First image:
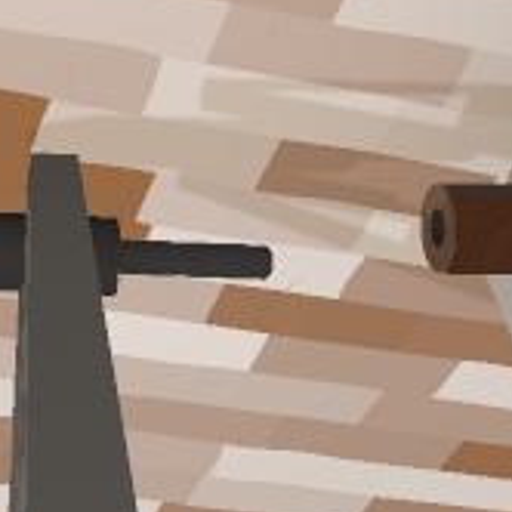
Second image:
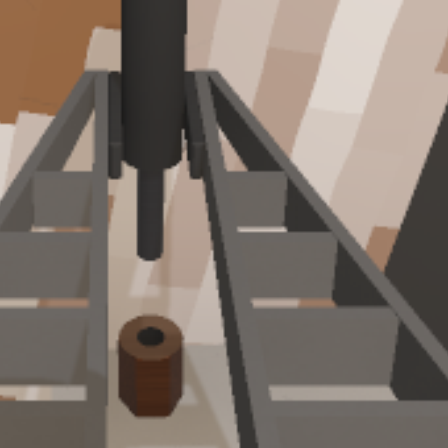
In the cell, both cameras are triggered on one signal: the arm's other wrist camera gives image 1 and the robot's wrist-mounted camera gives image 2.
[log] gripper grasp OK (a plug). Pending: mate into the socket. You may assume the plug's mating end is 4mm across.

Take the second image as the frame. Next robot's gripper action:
Move the plug 5 mm farther from the camera. Then guide it straight in.

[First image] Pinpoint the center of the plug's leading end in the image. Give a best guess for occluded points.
(270, 262)

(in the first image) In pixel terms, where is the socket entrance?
(437, 228)

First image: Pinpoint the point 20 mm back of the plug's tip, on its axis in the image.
(98, 255)

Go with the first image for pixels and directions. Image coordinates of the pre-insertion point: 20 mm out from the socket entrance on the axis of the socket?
(271, 227)

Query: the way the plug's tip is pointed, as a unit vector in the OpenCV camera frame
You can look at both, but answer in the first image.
[1.00, 0.04, 0.02]

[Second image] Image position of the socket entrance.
(150, 336)

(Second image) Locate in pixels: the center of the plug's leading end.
(149, 255)

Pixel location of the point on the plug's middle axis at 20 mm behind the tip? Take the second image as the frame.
(151, 142)

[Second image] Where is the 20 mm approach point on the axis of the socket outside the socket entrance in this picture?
(150, 239)

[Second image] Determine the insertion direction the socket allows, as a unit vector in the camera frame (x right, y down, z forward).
[0.02, 0.89, 0.45]

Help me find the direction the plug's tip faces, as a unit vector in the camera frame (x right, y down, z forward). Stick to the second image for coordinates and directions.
[0.00, 0.91, 0.42]

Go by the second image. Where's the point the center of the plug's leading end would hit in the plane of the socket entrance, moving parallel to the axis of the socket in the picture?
(149, 359)

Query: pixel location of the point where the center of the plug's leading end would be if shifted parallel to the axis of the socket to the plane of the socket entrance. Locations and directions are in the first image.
(449, 263)
